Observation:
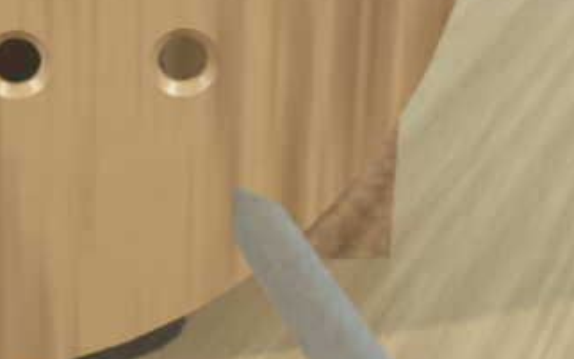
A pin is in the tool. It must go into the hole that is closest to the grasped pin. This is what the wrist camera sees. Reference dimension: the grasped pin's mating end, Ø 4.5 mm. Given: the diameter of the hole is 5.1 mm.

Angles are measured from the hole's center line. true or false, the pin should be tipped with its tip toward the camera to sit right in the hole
false

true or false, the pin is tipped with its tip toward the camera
true

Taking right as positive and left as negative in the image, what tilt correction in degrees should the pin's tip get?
8°

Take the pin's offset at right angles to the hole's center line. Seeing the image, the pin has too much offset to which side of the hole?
The right
